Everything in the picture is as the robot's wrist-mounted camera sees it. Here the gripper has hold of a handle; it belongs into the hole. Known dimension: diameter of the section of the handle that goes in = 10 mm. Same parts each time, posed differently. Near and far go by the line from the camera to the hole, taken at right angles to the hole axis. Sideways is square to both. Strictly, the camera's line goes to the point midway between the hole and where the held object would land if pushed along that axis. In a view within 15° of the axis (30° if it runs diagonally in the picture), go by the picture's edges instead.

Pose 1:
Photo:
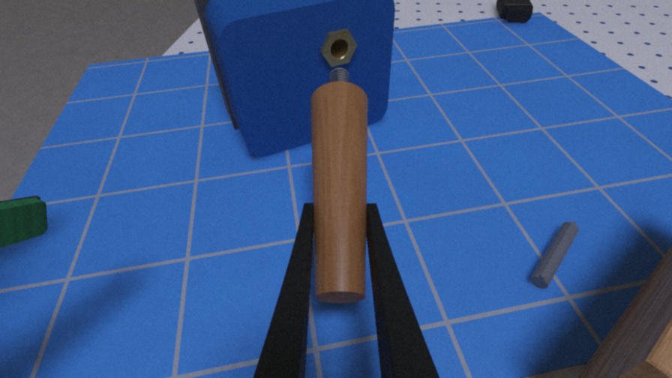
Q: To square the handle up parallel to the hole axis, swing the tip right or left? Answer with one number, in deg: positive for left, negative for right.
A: 28

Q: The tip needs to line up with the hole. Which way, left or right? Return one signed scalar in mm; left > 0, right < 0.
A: -9.4

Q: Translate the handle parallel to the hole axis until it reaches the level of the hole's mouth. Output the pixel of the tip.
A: (319, 53)

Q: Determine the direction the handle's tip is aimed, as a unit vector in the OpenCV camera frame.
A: [0.00, -0.87, 0.49]

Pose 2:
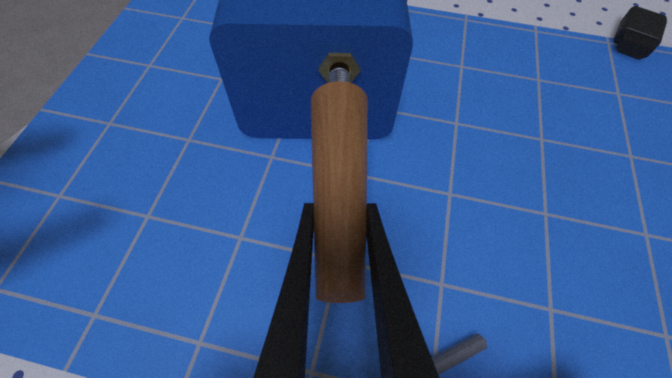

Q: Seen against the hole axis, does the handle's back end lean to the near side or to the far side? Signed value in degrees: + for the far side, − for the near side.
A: 0

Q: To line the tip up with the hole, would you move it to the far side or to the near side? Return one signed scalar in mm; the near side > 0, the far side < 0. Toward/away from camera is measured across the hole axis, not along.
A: -2.8

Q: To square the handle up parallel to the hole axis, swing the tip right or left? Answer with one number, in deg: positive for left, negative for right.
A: 0

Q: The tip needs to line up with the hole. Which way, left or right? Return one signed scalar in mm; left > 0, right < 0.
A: -0.2

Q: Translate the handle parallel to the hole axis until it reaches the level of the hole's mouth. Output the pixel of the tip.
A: (339, 66)

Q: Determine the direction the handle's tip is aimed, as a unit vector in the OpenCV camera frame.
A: [0.00, -0.87, 0.49]

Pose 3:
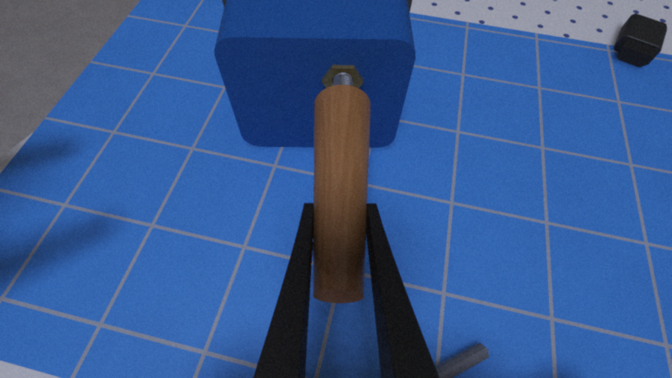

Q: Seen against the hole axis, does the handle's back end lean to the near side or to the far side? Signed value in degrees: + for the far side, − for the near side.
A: -2

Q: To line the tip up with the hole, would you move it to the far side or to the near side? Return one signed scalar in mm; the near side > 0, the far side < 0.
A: -3.8

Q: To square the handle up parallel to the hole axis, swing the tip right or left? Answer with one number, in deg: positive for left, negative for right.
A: 1

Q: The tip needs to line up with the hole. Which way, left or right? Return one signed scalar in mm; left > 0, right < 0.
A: 0.2

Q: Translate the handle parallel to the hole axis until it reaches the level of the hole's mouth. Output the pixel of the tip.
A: (342, 77)

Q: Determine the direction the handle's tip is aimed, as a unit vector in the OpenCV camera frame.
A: [0.02, -0.85, 0.52]

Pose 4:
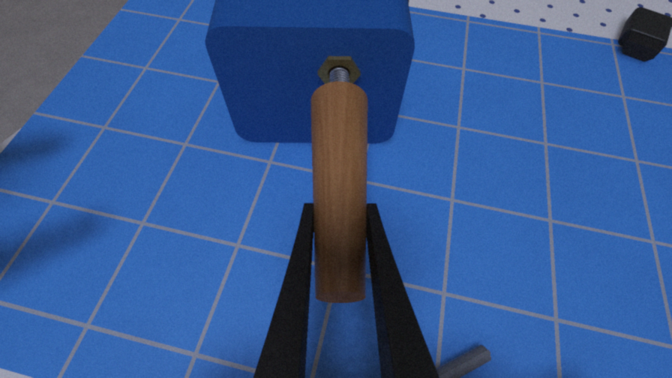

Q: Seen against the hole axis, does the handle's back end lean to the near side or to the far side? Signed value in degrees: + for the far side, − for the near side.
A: 0

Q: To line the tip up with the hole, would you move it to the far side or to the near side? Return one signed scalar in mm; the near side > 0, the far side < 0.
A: 0.0

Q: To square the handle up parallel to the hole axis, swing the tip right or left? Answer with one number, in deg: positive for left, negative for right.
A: 0

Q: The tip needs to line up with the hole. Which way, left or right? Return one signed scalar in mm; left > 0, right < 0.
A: 0.0

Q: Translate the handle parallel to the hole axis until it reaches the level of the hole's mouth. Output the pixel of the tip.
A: (339, 74)

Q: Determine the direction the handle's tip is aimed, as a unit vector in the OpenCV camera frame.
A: [0.00, -0.87, 0.49]

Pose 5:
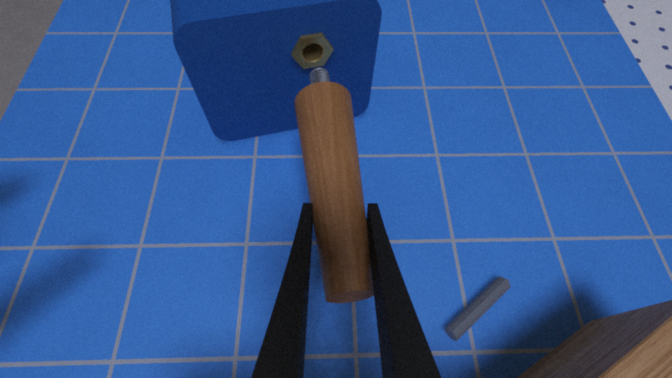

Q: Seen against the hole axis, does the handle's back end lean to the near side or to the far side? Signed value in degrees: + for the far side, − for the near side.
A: -2

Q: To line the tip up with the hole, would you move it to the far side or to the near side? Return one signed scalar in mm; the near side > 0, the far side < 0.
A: 3.6

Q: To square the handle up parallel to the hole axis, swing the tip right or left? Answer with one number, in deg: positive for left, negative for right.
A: 7

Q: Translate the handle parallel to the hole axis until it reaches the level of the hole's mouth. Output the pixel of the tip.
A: (313, 58)

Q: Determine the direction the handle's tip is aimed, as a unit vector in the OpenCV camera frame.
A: [-0.12, -0.87, 0.48]

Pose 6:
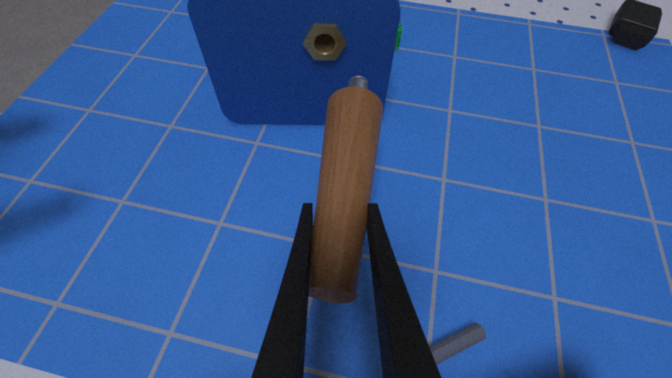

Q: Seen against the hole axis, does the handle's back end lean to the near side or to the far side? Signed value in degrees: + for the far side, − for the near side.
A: 0

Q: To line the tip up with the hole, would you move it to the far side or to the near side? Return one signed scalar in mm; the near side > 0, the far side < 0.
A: 15.4

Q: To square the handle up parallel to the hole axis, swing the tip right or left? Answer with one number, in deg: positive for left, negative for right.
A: 7

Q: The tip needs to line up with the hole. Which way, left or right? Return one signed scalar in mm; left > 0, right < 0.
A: 16.7

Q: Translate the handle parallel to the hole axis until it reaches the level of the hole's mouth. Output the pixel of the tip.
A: (357, 69)

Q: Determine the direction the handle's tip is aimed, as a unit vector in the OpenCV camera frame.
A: [0.12, -0.83, 0.54]

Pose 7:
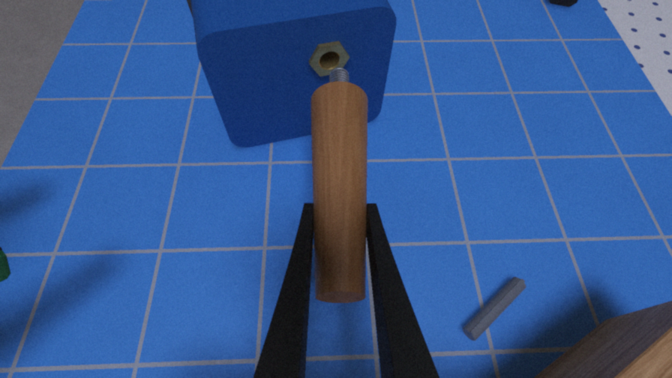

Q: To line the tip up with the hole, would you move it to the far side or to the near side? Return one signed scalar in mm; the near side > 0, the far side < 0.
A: -1.0

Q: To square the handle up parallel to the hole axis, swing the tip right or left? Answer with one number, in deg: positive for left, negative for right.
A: 15

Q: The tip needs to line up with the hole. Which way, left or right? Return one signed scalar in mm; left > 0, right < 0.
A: 1.9

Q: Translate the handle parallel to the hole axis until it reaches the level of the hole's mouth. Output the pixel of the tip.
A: (332, 58)

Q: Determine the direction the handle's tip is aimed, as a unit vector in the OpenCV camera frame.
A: [0.00, -0.87, 0.49]

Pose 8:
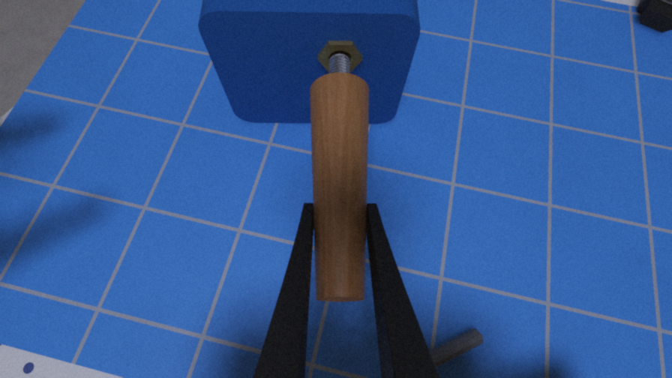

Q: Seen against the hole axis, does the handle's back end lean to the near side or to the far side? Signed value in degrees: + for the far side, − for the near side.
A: 0

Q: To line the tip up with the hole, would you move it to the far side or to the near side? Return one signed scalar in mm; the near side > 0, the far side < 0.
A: -0.1

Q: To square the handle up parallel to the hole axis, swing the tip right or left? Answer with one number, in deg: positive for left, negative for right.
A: 0

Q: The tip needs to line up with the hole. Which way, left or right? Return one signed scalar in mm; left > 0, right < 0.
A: -0.3

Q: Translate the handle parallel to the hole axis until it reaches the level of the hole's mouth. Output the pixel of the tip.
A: (339, 59)

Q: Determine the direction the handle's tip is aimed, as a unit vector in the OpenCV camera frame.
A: [0.00, -0.93, 0.38]
